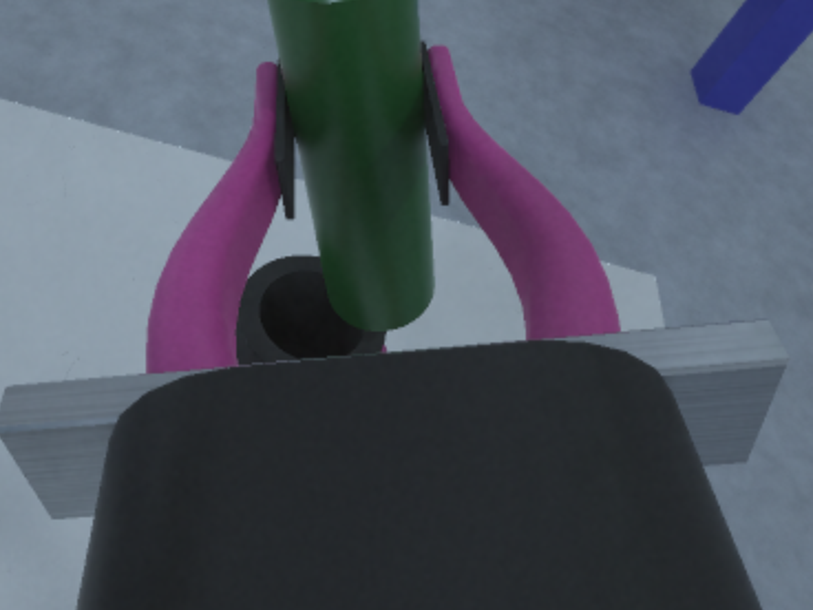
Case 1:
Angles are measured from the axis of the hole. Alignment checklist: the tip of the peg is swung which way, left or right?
right

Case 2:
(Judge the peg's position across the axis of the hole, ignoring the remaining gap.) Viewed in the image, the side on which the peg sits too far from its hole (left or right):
Right

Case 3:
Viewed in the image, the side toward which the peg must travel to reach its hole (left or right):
Left

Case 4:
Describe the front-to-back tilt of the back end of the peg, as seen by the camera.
Leaning toward the camera

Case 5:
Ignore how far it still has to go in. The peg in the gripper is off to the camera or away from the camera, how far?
Away from the camera, 7 mm.

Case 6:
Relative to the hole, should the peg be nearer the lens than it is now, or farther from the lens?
Nearer

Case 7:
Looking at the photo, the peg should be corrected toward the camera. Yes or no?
Yes
